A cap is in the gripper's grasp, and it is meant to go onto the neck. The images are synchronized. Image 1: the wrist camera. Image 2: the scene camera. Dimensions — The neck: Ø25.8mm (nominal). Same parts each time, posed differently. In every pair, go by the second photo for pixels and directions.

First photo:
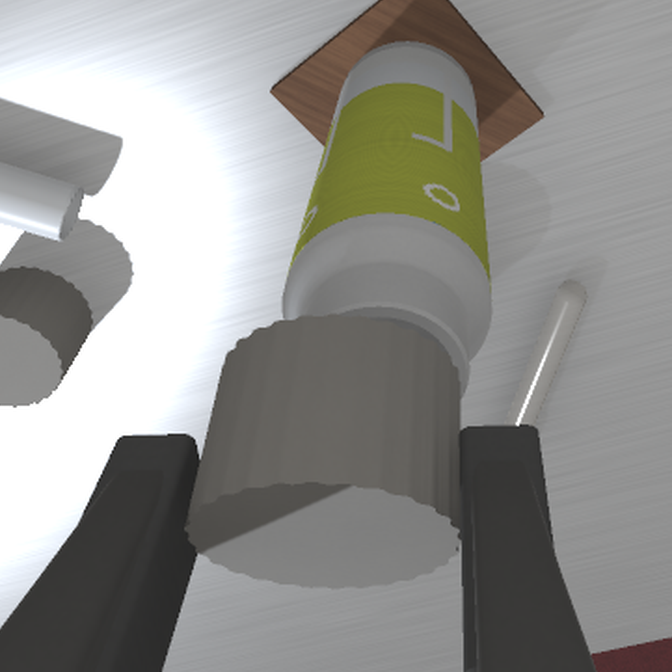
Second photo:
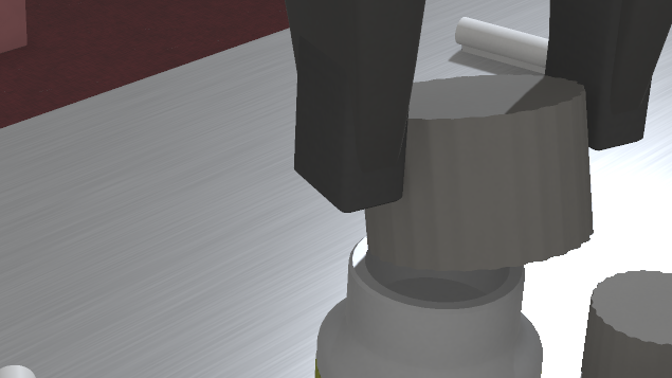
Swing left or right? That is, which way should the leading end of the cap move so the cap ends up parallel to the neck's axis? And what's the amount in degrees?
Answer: 9° left

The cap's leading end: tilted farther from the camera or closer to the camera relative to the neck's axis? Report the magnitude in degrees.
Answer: 14° closer
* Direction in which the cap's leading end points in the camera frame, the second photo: [0.07, 0.98, 0.18]

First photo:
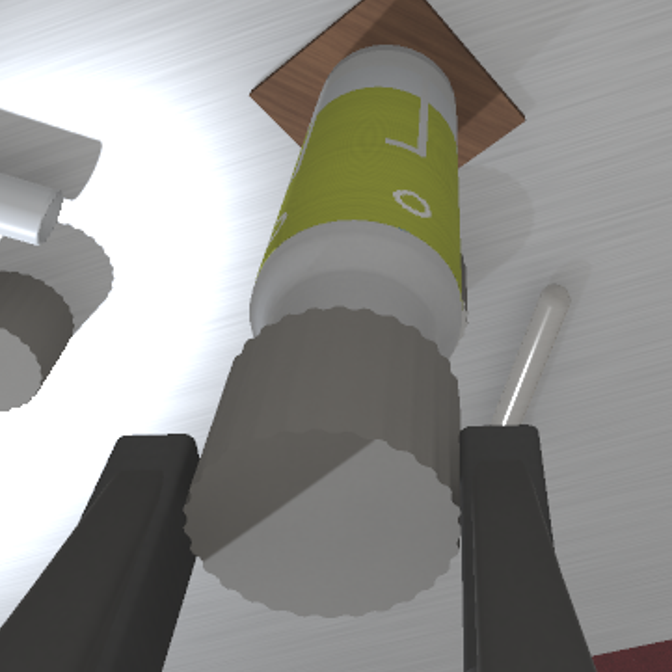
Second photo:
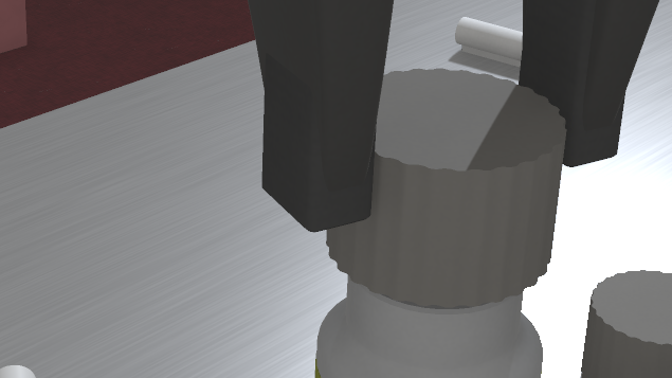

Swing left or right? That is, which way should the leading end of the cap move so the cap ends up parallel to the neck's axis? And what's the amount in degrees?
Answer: 0°

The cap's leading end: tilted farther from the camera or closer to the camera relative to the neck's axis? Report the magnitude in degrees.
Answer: 0°
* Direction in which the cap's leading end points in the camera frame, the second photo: [-0.08, 0.91, 0.42]

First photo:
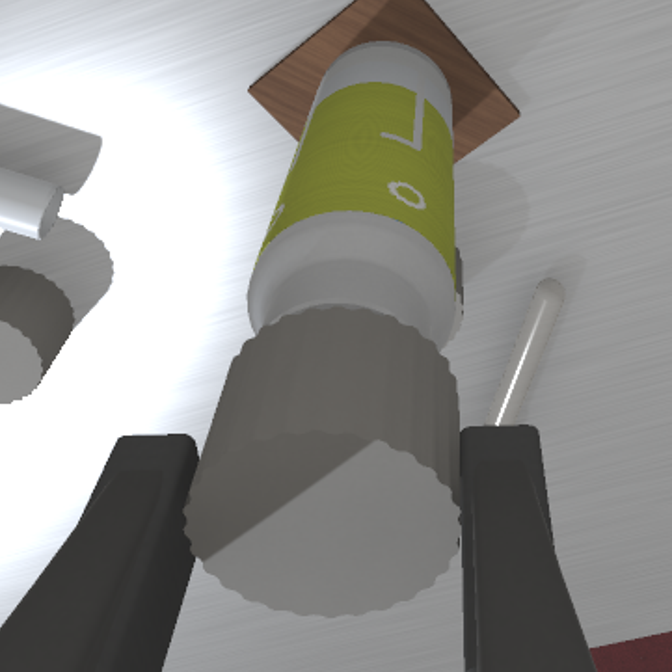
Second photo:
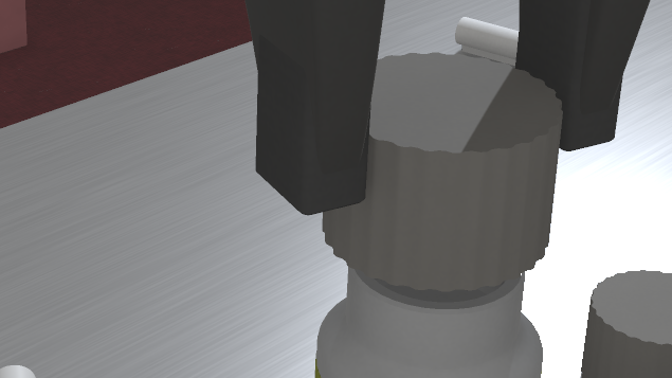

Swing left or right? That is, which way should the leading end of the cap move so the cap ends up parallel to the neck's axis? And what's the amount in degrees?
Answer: 1° left

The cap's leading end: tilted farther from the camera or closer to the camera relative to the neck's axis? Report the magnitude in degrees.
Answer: 0°
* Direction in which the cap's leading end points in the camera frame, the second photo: [-0.07, 0.91, 0.42]

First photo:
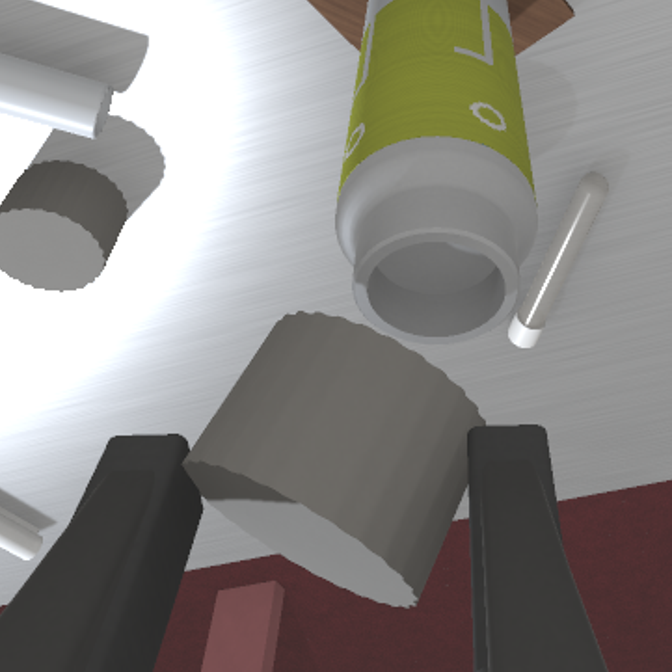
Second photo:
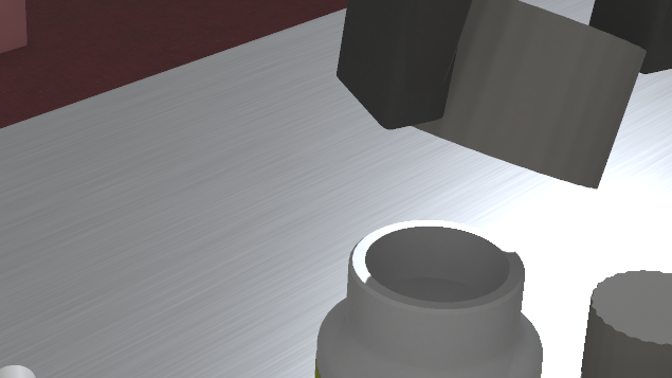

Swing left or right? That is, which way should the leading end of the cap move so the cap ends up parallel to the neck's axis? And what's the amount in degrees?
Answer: 14° right

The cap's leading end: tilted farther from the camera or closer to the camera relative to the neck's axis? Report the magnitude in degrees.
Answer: 24° closer
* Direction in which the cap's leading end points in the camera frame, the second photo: [-0.33, 0.94, 0.02]

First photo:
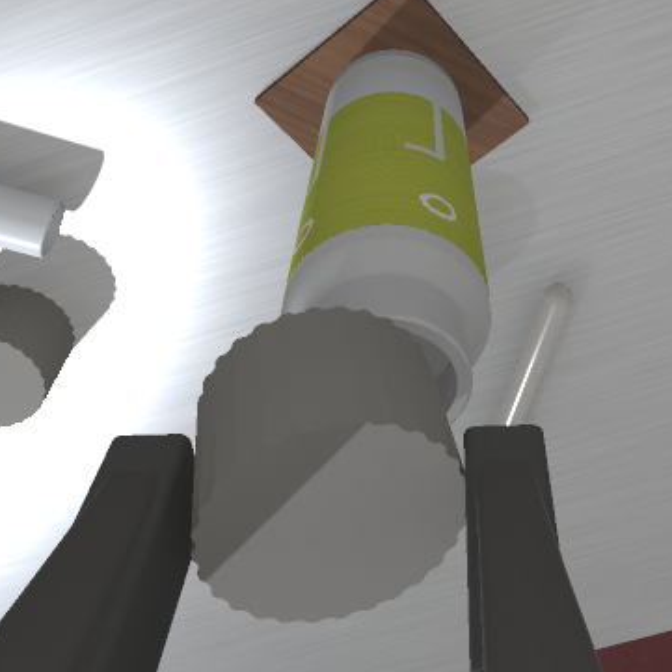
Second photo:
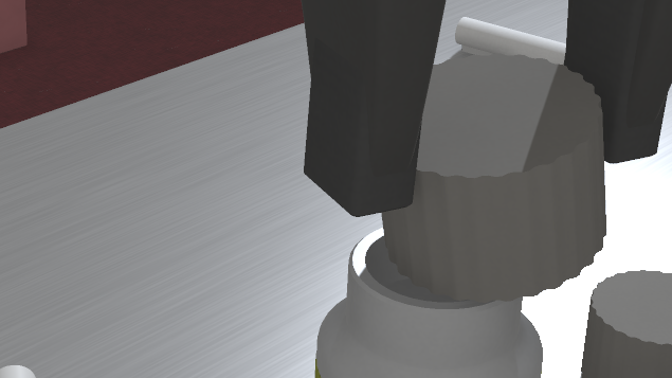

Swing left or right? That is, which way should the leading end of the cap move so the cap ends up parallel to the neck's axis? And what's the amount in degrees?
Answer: 9° left

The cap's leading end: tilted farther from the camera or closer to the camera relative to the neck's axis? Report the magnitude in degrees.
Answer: 7° farther
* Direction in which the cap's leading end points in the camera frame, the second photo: [0.08, 0.85, 0.52]

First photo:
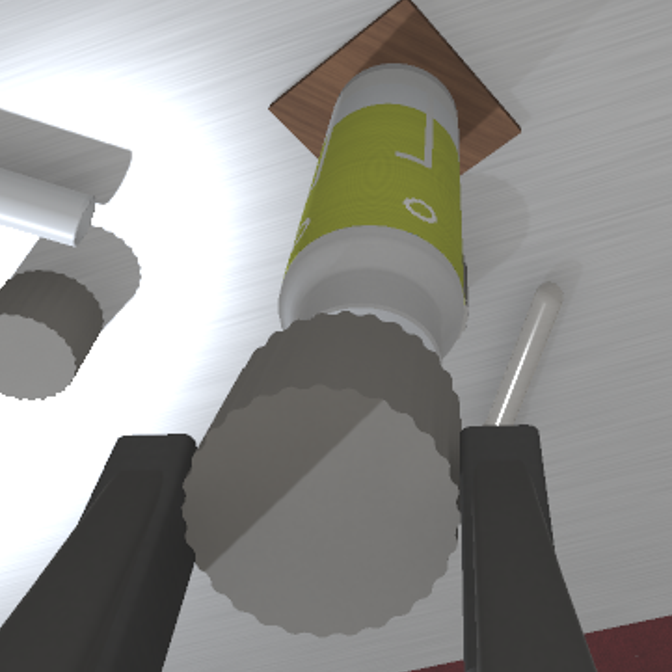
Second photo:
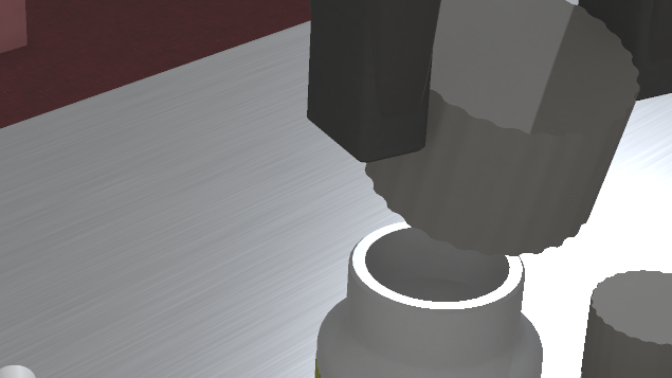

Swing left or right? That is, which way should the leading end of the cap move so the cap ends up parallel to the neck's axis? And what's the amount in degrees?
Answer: 10° right

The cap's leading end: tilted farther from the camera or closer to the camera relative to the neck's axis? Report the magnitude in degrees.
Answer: 13° farther
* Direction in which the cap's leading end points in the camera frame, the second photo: [-0.24, 0.76, 0.60]
